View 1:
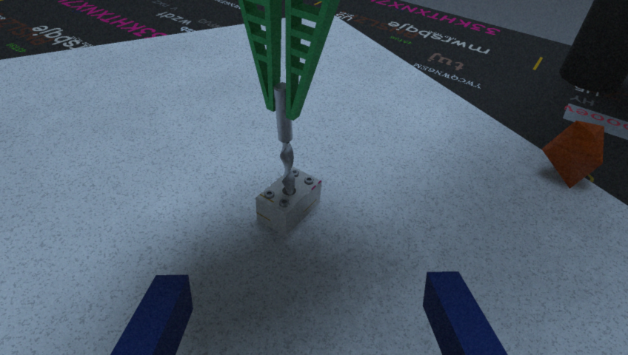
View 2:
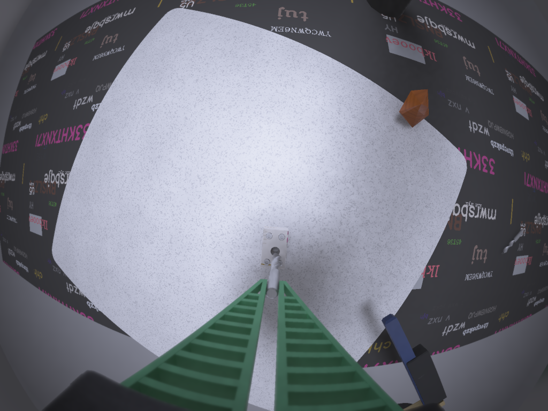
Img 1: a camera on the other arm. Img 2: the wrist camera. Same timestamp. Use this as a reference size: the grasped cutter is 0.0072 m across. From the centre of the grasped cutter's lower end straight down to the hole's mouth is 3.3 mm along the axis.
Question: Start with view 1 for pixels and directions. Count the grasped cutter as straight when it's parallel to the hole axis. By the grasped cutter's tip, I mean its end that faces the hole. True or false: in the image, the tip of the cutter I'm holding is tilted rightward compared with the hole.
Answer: True

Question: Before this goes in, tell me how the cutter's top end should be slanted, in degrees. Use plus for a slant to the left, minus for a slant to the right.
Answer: -4°

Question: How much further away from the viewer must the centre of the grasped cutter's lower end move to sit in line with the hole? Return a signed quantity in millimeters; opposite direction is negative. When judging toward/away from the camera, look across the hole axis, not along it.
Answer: +3.5

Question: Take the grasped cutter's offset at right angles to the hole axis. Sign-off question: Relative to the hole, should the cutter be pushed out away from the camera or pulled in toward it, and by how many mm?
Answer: Out away from the camera, 3.5 mm

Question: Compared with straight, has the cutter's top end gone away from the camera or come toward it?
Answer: Toward

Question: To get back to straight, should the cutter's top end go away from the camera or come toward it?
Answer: Away
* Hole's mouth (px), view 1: (289, 190)
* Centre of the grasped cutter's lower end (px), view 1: (289, 190)
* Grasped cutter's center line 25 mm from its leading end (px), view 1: (286, 156)
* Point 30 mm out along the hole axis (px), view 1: (290, 148)
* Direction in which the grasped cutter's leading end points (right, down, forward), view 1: [0.01, 0.71, 0.70]
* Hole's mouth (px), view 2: (275, 251)
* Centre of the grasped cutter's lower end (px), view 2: (277, 255)
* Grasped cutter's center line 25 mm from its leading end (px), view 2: (275, 266)
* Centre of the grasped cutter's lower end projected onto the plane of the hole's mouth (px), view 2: (277, 254)
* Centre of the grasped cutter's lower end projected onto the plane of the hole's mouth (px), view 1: (289, 194)

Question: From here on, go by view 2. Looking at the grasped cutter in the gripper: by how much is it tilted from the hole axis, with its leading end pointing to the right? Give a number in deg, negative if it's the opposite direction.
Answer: +2
